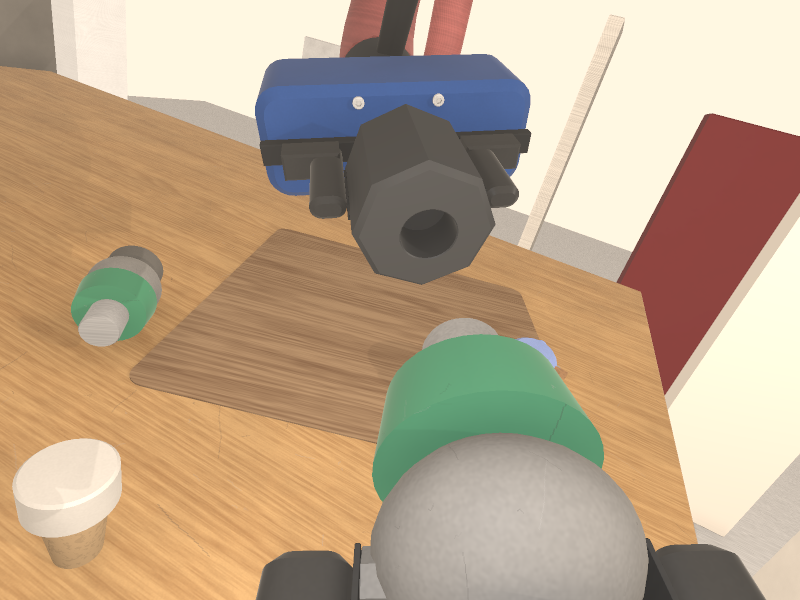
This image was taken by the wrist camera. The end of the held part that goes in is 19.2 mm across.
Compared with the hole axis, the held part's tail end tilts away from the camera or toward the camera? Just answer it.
Toward
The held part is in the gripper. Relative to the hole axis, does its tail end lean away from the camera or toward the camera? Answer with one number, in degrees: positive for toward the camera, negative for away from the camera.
11
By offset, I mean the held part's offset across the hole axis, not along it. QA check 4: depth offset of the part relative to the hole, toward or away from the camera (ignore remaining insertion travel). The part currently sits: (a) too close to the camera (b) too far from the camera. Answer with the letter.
a
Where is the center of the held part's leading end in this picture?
(461,348)
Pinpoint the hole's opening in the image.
(429,235)
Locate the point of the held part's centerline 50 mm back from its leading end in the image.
(504,562)
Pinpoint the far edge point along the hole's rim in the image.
(435,256)
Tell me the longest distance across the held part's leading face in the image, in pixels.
75 px
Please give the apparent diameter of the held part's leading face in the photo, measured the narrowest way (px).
58 px
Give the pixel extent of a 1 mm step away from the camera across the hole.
2.4
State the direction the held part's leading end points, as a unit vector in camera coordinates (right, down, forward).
[-0.02, -0.55, 0.84]
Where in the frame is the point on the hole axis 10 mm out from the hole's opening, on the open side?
(434,252)
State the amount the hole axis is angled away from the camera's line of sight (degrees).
36°
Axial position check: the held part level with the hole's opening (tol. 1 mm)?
No
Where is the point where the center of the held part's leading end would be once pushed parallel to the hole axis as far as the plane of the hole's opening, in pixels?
(422,226)
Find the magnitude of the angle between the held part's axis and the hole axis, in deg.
12°
